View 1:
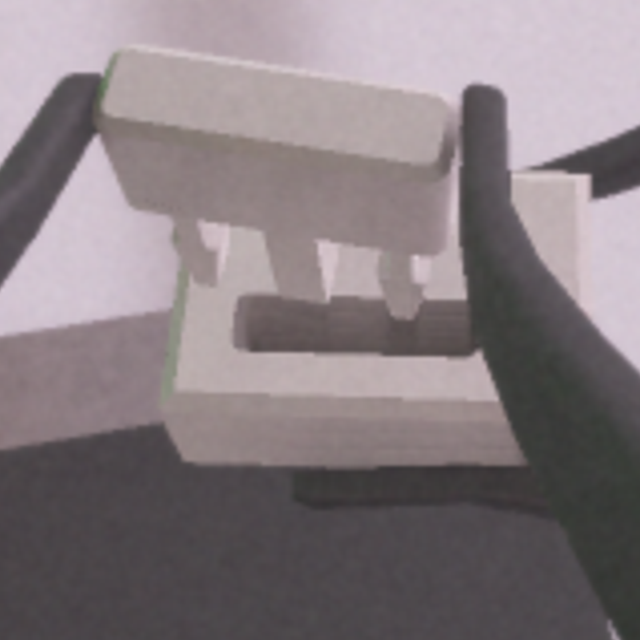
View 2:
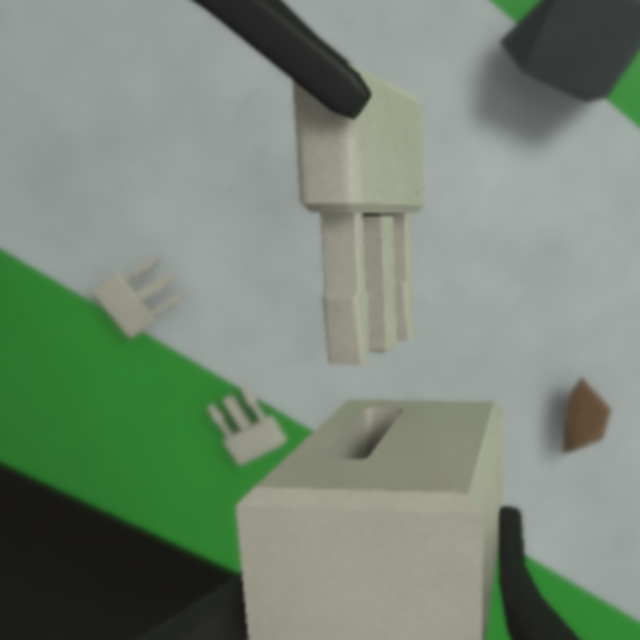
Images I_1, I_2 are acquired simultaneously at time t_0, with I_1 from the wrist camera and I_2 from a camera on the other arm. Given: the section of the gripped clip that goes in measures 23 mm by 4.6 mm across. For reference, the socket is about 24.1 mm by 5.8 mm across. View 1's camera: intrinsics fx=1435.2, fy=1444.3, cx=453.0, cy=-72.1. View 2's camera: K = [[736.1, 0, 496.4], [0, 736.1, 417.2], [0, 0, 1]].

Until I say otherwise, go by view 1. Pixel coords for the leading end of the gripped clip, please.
(308,277)
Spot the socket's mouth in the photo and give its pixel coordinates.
(356,325)
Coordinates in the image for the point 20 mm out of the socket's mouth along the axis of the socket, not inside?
(345,244)
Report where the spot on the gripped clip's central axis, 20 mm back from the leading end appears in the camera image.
(290,185)
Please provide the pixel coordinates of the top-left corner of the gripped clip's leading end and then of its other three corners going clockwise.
(206,236), (423,271), (414,320), (193,283)
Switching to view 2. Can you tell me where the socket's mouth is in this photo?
(366,430)
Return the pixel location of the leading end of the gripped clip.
(375,349)
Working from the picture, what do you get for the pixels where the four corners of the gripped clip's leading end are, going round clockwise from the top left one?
(327,363), (384,337), (414,338), (363,365)
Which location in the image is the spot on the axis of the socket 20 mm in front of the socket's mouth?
(359,280)
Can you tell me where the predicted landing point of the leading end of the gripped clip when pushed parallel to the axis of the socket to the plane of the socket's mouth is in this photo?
(378,422)
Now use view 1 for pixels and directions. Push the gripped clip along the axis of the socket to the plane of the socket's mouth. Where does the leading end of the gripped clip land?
(316,317)
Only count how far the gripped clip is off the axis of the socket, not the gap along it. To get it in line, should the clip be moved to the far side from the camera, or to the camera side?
To the camera side, 1.6 mm.
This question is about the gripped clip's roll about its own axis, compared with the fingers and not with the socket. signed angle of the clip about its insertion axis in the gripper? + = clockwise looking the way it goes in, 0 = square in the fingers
+7.8°
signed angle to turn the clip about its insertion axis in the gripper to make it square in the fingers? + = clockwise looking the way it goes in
-7.8°
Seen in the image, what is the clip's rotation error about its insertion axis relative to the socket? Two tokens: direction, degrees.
clockwise 7.8
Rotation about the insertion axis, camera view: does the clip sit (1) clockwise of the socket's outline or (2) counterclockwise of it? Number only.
1
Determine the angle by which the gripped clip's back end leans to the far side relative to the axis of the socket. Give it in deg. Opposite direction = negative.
0.0
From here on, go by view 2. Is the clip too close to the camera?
No.
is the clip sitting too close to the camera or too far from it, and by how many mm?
too far from the camera, 3.7 mm
